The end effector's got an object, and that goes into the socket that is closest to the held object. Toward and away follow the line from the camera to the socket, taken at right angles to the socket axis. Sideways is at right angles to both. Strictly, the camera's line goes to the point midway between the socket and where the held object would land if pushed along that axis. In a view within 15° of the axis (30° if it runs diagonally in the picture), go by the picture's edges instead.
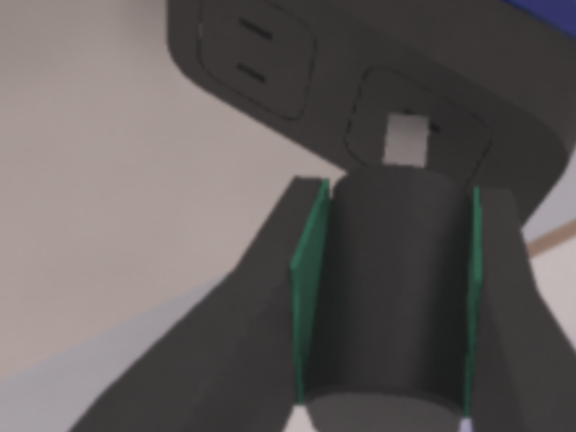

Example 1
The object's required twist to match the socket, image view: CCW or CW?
CW

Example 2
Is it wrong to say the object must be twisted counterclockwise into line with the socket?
Yes

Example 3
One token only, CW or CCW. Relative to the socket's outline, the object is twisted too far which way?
CCW

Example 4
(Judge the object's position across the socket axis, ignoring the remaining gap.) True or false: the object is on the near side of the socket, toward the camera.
True

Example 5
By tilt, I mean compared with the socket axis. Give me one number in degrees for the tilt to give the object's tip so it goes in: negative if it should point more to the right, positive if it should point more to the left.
-21.1°

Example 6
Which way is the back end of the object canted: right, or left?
It's canted right.

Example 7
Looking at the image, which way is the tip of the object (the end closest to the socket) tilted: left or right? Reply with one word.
left
